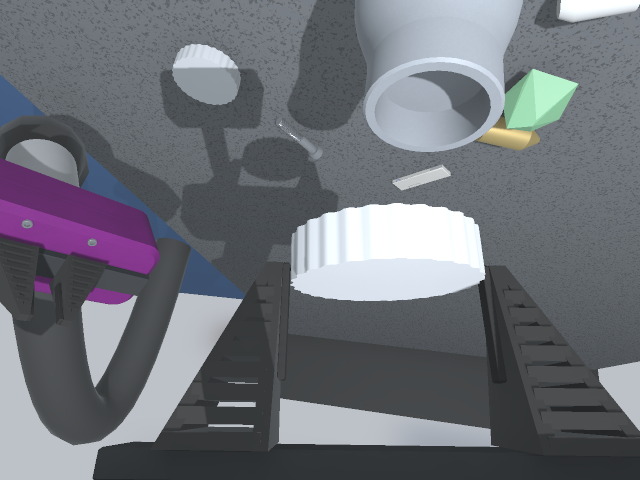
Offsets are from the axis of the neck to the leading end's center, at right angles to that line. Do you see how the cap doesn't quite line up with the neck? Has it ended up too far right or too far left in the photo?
It's ended up too far left.
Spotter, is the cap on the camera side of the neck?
Yes
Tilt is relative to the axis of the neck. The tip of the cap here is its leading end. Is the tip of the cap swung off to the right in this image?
No.
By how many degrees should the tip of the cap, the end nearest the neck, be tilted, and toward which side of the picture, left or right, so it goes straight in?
7° to the right
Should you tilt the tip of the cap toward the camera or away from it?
away
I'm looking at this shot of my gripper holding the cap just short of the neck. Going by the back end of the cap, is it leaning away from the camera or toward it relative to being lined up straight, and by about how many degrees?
Away from the camera, 4°
